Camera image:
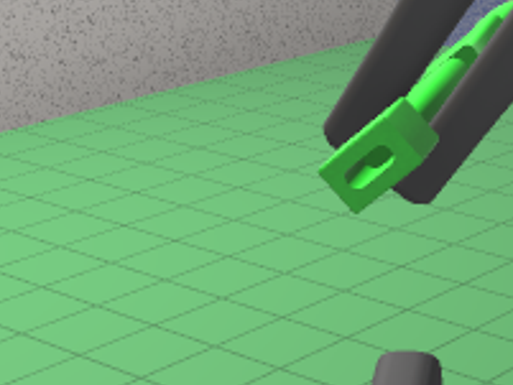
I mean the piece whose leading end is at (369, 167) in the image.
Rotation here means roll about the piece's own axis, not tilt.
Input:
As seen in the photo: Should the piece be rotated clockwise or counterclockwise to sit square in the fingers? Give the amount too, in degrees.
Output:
counterclockwise, 14 degrees
